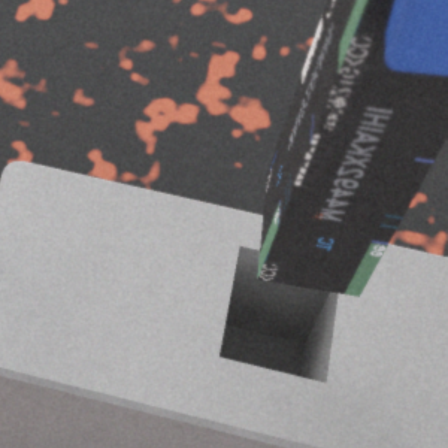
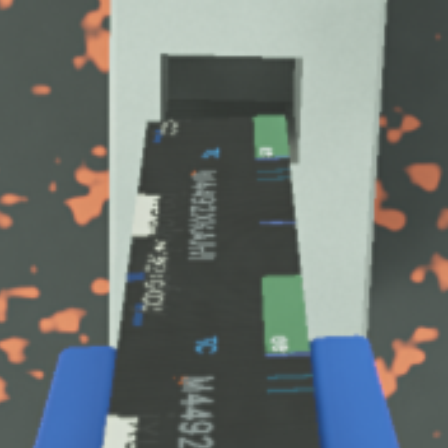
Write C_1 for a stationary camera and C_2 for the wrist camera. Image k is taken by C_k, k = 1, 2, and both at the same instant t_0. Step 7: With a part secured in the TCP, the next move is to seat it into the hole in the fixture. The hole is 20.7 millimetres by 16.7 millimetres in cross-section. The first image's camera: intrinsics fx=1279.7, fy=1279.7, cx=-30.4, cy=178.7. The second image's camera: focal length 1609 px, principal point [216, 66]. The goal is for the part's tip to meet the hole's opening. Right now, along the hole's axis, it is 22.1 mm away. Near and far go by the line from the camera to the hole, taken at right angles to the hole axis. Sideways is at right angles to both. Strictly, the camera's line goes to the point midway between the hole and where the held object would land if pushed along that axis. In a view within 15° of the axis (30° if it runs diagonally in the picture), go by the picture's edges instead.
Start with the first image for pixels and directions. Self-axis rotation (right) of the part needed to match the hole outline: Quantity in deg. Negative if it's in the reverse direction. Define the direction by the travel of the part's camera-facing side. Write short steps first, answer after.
Across its tip, its midline runs from [261, 225] to [361, 242]
Matched to the hole, that would run from [262, 222] to [361, 245]
So it's rolled about 4° right
=> -4
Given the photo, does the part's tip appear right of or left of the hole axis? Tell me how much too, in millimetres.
left, 0.6 mm
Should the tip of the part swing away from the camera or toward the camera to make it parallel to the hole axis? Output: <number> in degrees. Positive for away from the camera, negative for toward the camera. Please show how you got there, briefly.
If it were straight, the part would be seen about 34° from end-on
It's seen about 33° from end-on
Its tail end leans 34 - 33 = 1° toward the camera, so its tip points away from the camera
=> -1
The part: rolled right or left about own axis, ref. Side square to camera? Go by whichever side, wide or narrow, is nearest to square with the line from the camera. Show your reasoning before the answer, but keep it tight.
Across its tip, its midline runs from [261, 225] to [361, 242]
Square to the camera, that would run from [264, 214] to [358, 254]
So it's rolled about 16° right
=> right
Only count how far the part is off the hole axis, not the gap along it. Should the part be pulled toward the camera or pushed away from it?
pulled
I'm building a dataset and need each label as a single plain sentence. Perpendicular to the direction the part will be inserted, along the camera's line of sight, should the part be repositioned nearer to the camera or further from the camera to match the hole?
It should be repositioned nearer to the camera.
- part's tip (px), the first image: [311, 234]
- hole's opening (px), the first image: [281, 312]
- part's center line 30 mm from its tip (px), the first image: [363, 115]
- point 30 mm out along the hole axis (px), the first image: [324, 214]
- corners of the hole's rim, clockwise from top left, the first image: [239, 245], [341, 269], [326, 383], [219, 357]
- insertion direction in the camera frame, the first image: [0.00, 0.54, 0.84]
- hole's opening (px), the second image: [230, 109]
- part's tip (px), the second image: [218, 167]
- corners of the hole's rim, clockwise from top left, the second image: [160, 53], [303, 57], [298, 164], [159, 160]
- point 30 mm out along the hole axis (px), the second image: [228, 188]
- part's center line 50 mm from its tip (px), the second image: [216, 346]
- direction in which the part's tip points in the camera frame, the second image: [0.00, -0.31, 0.95]
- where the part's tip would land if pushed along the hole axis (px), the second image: [220, 111]
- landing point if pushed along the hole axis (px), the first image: [280, 304]
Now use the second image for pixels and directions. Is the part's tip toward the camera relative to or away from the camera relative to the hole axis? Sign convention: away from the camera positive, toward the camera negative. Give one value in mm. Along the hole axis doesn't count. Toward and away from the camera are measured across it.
0.3
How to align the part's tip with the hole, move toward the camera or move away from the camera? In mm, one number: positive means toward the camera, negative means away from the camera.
0.3
